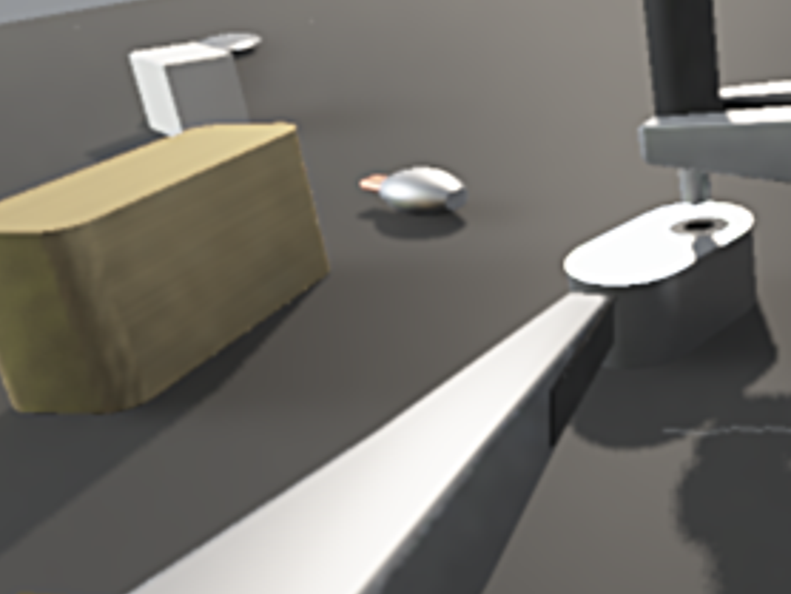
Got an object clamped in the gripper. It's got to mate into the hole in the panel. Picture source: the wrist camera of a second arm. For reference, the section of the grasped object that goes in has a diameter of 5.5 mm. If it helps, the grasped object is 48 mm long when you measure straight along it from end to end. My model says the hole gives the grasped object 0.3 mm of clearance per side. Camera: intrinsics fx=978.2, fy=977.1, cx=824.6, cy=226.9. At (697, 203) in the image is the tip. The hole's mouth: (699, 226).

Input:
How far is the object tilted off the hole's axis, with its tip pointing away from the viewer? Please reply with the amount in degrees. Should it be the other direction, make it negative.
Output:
0.0
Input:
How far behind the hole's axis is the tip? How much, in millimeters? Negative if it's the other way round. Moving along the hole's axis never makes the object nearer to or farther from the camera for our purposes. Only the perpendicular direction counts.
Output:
0.0
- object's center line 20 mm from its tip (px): (687, 96)
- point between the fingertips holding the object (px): (659, 127)
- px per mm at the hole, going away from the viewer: 1.9
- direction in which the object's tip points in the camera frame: [0.04, 0.93, 0.36]
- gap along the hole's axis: 4.5 mm
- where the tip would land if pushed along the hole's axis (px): (699, 226)
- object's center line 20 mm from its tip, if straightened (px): (687, 96)
